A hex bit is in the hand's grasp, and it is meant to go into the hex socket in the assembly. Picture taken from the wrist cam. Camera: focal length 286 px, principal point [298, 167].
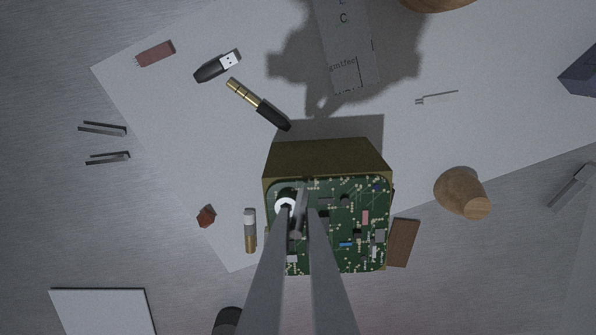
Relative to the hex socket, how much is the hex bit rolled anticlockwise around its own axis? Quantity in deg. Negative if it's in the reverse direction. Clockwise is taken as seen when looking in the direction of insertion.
-4

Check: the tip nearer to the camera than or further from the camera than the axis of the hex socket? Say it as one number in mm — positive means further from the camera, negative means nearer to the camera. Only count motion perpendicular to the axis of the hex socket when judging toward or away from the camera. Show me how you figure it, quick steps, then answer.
Tip at [304, 191], hex socket at [286, 207]
Gap along the axis ≈ 2.2 mm
Pushed straight in, it lands at [303, 189]
Its miss has a component of 18.3 px nearer to the camera
Scale that way ≈ 1.51 px/mm
Offset = 18.3 / 1.51 = 12.1 mm
Answer: -12.1

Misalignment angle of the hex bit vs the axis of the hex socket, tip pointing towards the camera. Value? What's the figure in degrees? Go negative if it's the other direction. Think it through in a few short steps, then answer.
If it were straight, the hex bit would be seen about 27° from end-on
It's seen about 35° from end-on
Its rear end leans 35 - 27 = 8° further from the camera, so its tip points nearer to the camera
Answer: 8

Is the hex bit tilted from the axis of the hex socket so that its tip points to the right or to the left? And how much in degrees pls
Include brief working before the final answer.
Tip at [304, 191]
30 mm back along its center line: [296, 227]
If it were straight, that would be at [305, 220]
The difference has a component of 8.2 px to the left
At about 2.1 px/mm, that's 8.2 / 2.1 = 3.9 mm
Its rear end leans asin(3.9 / 30) = 7° that way, so its tip points to the right
Answer: Right, 7 degrees
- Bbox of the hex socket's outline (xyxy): [280, 202, 292, 213]
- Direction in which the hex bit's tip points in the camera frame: [0.13, -0.49, 0.86]
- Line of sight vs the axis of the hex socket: 31 degrees
